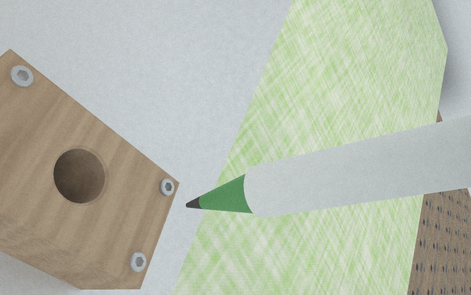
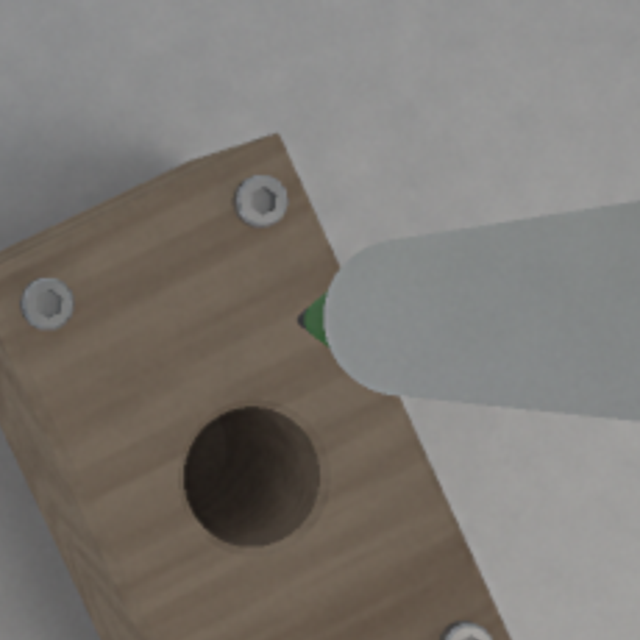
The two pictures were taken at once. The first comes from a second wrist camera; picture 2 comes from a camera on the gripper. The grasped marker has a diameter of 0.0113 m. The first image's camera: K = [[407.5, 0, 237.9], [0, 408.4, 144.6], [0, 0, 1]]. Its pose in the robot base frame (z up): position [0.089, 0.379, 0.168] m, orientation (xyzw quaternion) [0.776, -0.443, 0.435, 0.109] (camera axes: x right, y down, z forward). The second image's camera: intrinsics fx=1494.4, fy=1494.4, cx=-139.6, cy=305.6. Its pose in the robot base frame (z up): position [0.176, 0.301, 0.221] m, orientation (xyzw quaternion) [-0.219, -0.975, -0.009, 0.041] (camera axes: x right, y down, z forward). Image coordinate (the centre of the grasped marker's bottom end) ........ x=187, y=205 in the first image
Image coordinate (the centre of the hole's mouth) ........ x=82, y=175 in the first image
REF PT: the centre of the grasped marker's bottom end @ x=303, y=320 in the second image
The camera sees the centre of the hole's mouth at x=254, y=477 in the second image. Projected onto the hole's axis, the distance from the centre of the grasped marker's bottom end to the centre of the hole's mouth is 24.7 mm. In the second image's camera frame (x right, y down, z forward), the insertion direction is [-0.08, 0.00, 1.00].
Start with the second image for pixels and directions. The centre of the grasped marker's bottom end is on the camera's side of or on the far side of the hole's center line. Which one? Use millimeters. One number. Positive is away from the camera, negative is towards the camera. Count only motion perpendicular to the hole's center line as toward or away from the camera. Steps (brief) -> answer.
The second image: leading end at x=303, y=320, hole at x=254, y=477
The first image: leading end at x=187, y=205, hole at x=82, y=175
Let g be the gap along the axis, d the offset away from the second image's camera, and s the offset downward in the second image
s ≈ -15.3 mm
In the second image it looks -0.2 mm out along the axis: 0.35 g + 0.93 d + 0.13 s = -0.2
In the first image it looks 20.5 mm out along the axis: 0.53 g - 0.84 d - 0.07 s = 20.5
Solving: g = 24.9 mm, d = -7.4 mm
Answer: -7.4
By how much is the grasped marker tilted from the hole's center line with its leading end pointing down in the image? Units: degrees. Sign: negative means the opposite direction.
1
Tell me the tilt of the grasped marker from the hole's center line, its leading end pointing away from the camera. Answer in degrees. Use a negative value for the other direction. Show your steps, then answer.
If it were straight, the grasped marker would be seen about 21° from end-on
It's seen about 19° from end-on
Its tail end leans 21 - 19 = 2° towards the camera, so its leading end points away from the camera
Answer: 2
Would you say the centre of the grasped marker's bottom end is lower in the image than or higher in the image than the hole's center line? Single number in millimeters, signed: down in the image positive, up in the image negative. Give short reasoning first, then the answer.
Leading end at x=303, y=320, hole at x=254, y=477
Gap along the axis ≈ 24.7 mm
Pushed straight in, it lands at x=211, y=317
Its miss has a component of 149.7 px up in the image
Scale that way ≈ 9.75 px/mm
Offset = 149.7 / 9.75 = 15.4 mm
Answer: -15.4
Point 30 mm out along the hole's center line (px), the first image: x=157, y=151
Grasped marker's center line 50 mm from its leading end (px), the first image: x=395, y=165
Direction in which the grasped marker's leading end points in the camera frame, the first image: [-0.80, 0.22, 0.56]
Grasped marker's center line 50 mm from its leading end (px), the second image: x=620, y=312
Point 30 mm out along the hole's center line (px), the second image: x=380, y=519
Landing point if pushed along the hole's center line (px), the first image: x=125, y=216
